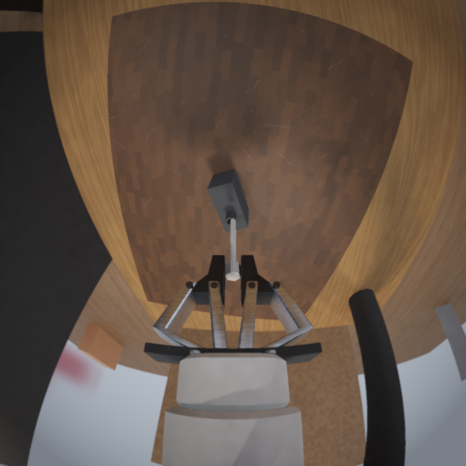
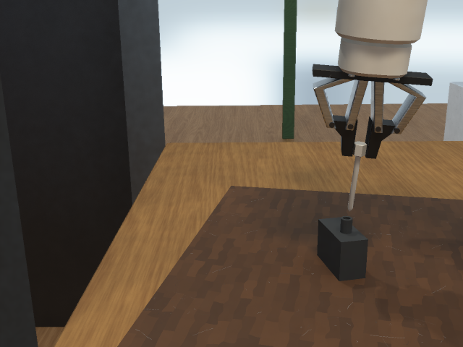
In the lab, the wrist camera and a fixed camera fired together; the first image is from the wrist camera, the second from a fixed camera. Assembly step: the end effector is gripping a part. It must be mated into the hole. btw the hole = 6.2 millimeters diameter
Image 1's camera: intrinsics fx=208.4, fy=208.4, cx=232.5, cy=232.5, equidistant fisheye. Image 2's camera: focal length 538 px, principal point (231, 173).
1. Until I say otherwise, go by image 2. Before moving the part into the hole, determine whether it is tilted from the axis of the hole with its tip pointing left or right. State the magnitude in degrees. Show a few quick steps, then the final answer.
Tip at (349, 210)
50 mm back along its center line: (357, 158)
If it were straight, that would be at (352, 156)
The difference has a component of 5.2 px right
At about 1.2 px/mm, that's 5.2 / 1.2 = 4.3 mm
Its rear end leans asin(4.3 / 50) = 5° that way, so its tip points left
Answer: Left, 5°
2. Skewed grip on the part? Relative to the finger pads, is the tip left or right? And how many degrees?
0°
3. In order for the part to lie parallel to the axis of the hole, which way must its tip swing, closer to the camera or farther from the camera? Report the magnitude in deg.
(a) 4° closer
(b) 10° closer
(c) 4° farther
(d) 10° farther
a
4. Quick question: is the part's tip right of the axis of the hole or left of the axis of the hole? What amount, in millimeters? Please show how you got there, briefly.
Tip at (349, 210), hole at (346, 217)
Gap along the axis ≈ 4.1 mm
Pushed straight in, it lands at (349, 215)
Its miss has a component of 2.4 px right
Scale that way ≈ 1.16 px/mm
Offset = 2.4 / 1.16 = 2.1 mm
Answer: Right, 2.1 mm
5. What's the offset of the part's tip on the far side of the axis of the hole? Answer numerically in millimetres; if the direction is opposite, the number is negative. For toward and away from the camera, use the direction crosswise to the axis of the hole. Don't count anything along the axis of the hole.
6.7
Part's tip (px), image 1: (233, 218)
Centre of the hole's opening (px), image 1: (230, 222)
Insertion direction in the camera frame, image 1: [0.08, -0.61, 0.79]
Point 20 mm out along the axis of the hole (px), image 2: (348, 196)
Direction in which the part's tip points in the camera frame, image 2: [-0.06, 0.92, 0.38]
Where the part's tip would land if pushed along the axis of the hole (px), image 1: (233, 216)
